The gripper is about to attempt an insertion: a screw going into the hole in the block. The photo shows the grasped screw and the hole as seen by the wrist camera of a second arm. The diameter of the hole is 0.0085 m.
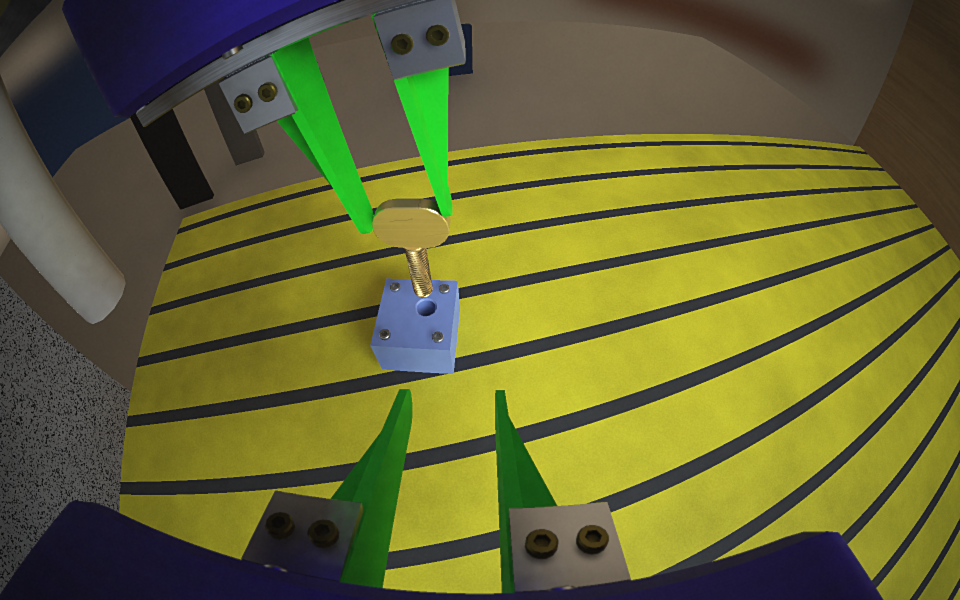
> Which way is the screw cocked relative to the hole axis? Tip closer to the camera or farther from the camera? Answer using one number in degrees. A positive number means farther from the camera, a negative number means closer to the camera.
0
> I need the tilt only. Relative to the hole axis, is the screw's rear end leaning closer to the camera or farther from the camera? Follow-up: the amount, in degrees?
0°
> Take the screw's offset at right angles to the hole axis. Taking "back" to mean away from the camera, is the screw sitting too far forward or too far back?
too far forward
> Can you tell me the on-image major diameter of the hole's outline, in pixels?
19
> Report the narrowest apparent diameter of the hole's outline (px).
15
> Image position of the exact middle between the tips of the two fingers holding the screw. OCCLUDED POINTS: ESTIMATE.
(408, 220)
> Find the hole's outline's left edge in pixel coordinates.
(416, 309)
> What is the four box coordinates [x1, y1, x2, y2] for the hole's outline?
[416, 299, 435, 315]
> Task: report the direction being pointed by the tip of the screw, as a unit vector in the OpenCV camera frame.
[0.01, 0.59, 0.80]
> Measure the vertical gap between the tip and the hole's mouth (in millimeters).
15.8
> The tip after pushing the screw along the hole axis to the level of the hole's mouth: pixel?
(428, 312)
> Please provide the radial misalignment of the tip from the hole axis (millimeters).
3.0
